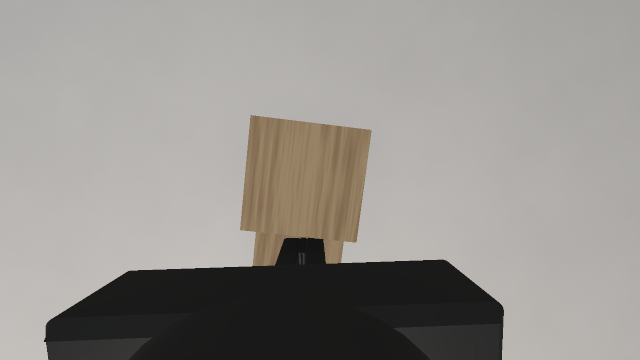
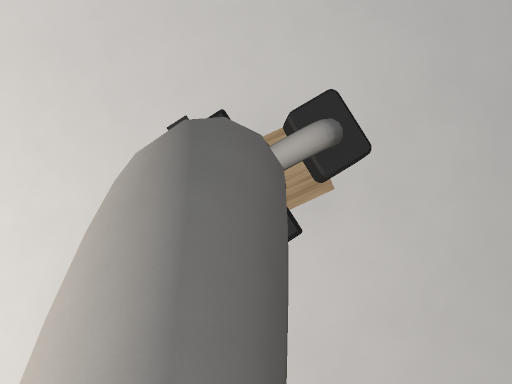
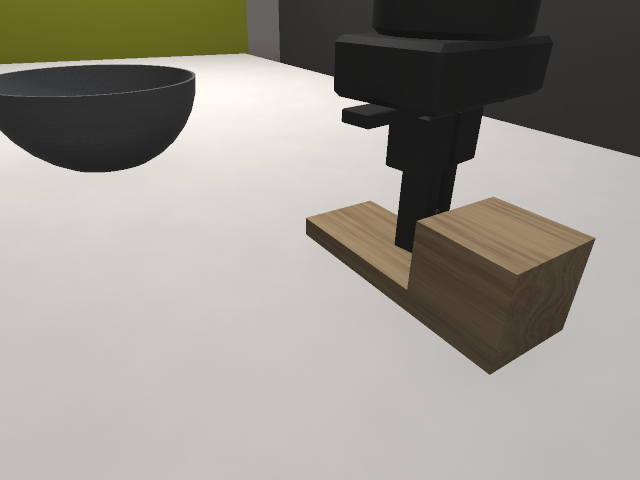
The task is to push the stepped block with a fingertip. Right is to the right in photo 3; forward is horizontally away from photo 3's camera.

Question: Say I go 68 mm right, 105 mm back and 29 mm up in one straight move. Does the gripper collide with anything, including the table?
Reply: Yes.
